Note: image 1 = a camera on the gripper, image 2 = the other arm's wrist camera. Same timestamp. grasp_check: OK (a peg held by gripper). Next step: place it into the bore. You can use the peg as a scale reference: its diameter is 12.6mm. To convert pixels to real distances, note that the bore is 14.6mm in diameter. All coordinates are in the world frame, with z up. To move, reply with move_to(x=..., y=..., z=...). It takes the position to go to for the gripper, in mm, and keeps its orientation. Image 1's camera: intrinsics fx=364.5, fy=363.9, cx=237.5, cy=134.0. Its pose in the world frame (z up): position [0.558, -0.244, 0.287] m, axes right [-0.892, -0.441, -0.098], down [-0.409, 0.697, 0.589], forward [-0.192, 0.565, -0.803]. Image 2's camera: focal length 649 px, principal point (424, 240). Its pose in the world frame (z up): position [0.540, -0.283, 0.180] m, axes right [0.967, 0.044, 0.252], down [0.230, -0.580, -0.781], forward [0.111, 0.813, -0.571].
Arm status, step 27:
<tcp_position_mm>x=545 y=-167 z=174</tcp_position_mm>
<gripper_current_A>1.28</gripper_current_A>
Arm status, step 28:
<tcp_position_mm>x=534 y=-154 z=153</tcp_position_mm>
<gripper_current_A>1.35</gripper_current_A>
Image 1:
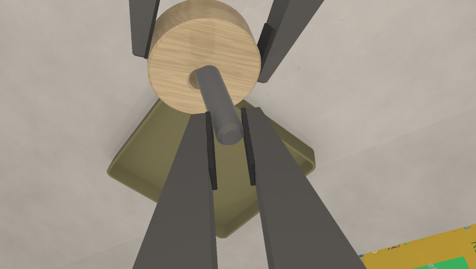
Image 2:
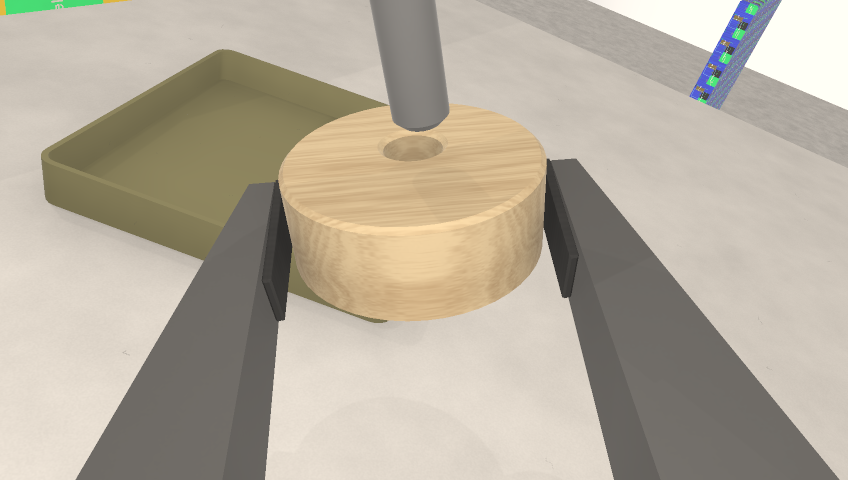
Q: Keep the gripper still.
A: move_to(x=534, y=-154, z=153)

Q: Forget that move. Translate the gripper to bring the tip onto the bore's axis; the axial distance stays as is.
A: move_to(x=531, y=-142, z=152)
